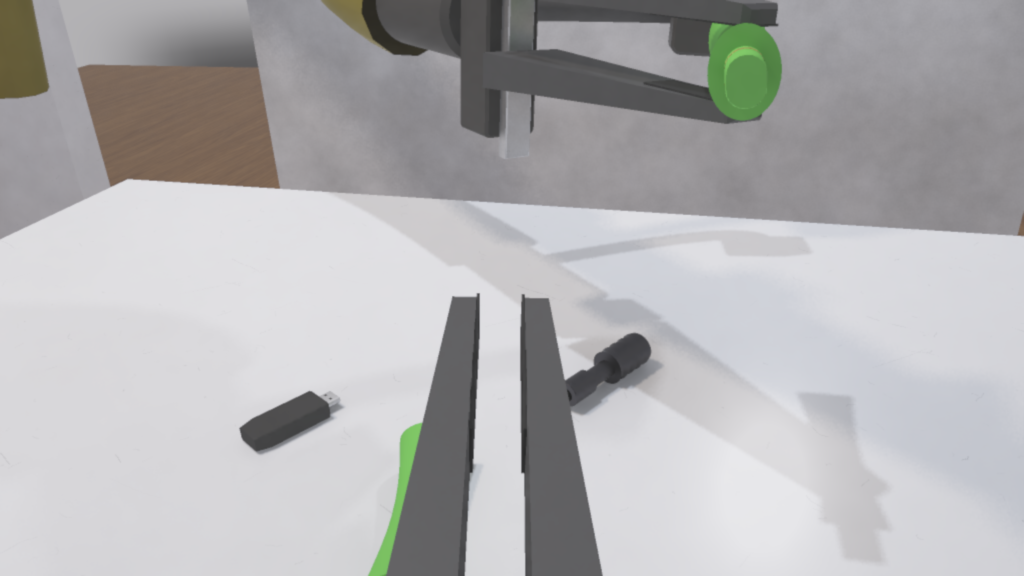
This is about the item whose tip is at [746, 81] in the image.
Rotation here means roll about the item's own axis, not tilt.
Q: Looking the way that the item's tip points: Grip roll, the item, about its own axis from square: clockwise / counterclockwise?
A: Clockwise
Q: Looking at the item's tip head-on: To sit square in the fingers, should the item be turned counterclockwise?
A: No
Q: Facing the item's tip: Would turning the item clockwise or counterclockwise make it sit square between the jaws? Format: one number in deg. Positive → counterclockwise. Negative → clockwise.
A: -8
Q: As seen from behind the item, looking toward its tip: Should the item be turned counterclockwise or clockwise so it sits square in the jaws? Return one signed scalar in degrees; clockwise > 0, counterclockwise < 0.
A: -8
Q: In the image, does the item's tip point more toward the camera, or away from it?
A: Toward
